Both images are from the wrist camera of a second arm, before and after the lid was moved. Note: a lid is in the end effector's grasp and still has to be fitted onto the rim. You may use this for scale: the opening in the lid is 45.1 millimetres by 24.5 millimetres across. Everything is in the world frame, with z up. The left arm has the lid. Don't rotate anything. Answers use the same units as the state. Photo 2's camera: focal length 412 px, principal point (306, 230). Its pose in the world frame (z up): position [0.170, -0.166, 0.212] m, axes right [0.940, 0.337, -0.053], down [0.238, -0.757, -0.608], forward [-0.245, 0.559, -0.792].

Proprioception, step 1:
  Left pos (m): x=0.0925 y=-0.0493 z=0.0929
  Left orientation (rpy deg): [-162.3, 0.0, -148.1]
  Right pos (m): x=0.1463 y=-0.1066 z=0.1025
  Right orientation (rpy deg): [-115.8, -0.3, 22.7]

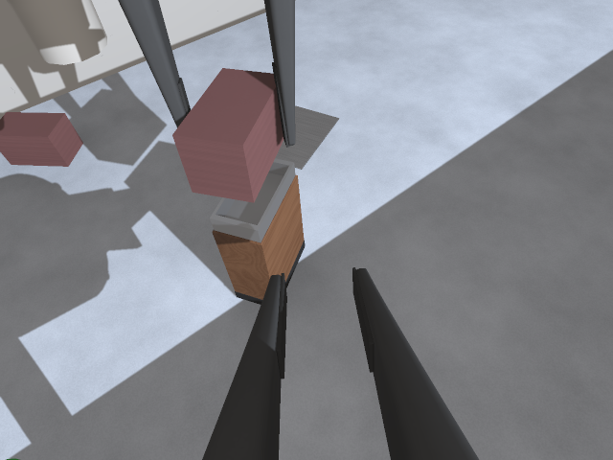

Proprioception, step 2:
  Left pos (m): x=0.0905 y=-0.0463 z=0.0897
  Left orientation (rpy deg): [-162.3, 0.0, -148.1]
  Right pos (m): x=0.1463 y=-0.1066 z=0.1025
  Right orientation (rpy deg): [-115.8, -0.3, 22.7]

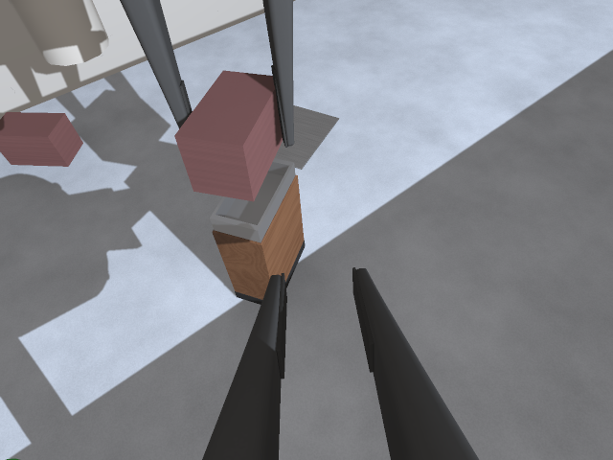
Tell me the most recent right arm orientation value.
[-115.8, -0.3, 22.7]

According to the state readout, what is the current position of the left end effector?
x=0.0905 y=-0.0463 z=0.0897

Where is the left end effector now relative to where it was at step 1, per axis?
x=-0.0020 y=0.0030 z=-0.0032
